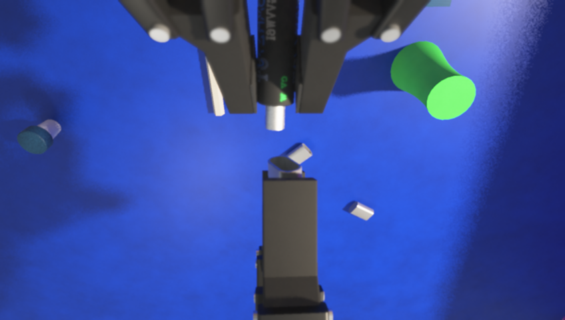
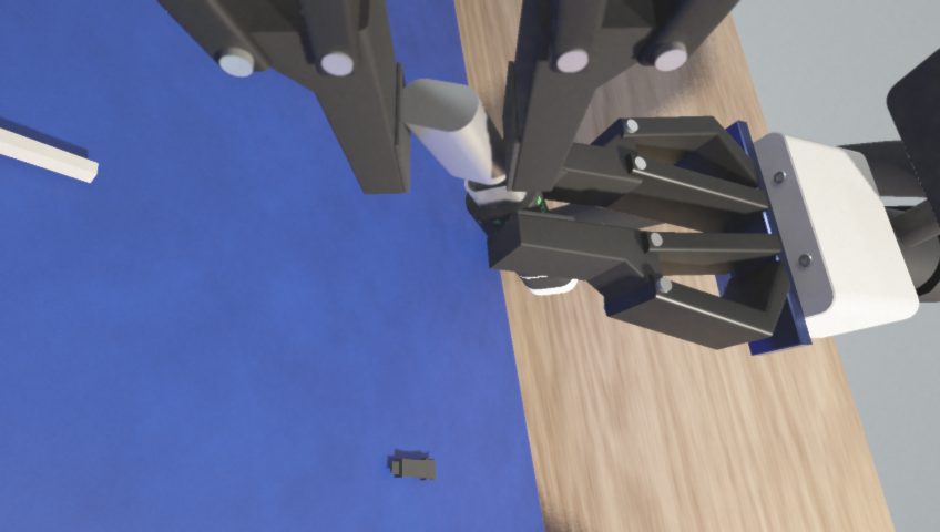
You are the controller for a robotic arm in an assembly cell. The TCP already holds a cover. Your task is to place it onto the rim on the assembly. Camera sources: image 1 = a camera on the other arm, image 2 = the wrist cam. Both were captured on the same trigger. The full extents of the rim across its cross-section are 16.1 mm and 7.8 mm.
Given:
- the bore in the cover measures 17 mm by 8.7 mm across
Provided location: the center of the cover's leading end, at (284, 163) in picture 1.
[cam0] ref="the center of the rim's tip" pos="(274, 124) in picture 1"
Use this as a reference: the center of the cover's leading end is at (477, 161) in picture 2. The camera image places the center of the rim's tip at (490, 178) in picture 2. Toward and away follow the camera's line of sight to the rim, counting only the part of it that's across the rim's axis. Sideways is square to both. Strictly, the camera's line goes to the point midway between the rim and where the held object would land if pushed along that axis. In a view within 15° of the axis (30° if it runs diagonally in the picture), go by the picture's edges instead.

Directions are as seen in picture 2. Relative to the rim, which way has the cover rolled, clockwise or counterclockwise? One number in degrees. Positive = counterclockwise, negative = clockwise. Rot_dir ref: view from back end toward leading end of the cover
-25
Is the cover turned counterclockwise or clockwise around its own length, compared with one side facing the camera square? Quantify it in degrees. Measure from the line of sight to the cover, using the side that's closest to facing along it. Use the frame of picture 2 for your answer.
Counterclockwise, 36°
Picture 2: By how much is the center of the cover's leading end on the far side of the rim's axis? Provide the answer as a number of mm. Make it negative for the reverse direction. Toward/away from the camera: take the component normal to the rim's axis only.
-4.9
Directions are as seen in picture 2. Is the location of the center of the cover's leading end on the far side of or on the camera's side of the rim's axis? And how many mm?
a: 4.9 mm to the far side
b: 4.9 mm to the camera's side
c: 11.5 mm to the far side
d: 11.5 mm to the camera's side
b
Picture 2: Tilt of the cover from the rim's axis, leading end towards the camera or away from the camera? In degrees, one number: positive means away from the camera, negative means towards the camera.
4
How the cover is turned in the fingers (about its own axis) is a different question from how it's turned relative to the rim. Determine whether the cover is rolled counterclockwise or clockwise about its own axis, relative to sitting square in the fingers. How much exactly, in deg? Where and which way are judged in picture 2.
Clockwise, 24°
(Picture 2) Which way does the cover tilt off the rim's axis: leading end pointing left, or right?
Right
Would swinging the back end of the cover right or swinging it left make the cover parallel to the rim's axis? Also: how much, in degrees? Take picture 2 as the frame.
Right, 2°
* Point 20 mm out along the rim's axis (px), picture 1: (273, 167)
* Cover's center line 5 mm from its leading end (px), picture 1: (284, 173)
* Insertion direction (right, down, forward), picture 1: [0.04, -0.92, -0.39]
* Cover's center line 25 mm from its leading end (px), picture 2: (440, 111)
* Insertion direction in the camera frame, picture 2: [0.33, 0.33, 0.89]
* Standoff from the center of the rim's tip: 17.0 mm
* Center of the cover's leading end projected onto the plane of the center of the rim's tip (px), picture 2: (496, 191)
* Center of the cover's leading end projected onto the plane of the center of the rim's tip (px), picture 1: (285, 125)
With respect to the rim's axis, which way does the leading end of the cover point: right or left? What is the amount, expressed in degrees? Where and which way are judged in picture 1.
Left, 5°
